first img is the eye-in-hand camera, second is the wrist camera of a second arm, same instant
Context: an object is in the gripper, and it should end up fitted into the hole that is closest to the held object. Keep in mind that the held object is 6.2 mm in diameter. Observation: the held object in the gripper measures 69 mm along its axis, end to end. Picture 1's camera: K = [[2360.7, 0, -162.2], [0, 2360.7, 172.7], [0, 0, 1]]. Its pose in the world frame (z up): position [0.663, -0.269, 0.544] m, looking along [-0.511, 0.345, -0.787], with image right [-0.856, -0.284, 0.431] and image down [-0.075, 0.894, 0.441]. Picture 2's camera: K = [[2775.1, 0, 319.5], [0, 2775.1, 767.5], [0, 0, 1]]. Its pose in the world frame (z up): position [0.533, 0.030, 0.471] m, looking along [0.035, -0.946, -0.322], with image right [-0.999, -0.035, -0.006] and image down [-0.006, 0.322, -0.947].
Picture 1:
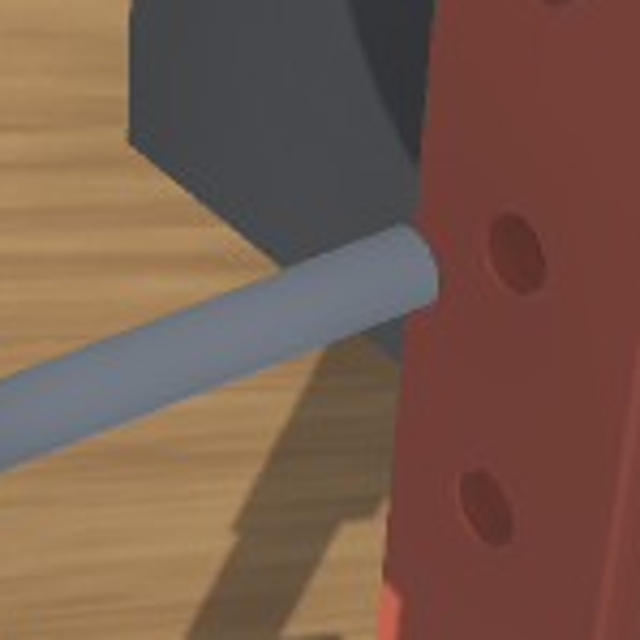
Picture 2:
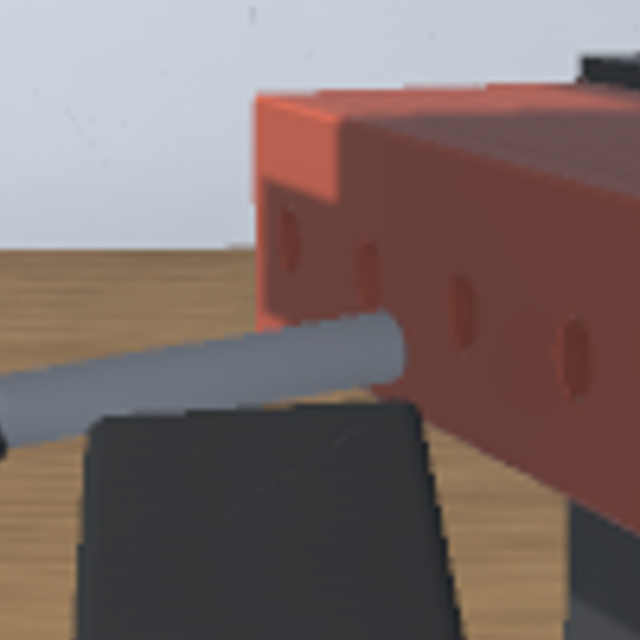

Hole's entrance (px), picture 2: (461, 312)
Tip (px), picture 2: (391, 345)
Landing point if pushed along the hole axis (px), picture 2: (461, 341)
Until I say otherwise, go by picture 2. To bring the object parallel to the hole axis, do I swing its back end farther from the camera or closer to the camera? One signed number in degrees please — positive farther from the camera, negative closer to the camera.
6
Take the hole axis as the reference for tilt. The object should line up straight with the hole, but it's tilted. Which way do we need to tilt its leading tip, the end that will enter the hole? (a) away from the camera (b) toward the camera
b
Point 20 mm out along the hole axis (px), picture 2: (247, 326)
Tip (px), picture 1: (418, 262)
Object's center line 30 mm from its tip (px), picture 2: (75, 399)
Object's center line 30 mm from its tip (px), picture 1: (58, 401)
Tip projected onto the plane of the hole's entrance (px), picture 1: (490, 239)
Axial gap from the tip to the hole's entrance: 6.7 mm
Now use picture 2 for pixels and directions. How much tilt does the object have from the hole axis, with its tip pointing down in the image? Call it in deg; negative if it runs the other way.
-5
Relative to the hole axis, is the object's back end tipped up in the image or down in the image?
Down
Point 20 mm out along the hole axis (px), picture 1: (289, 329)
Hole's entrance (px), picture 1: (512, 255)
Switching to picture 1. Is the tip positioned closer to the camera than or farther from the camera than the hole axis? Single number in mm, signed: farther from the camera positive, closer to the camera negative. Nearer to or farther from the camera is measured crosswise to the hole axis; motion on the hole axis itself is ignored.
1.9
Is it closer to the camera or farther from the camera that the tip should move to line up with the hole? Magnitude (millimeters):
Closer, 1.9 mm
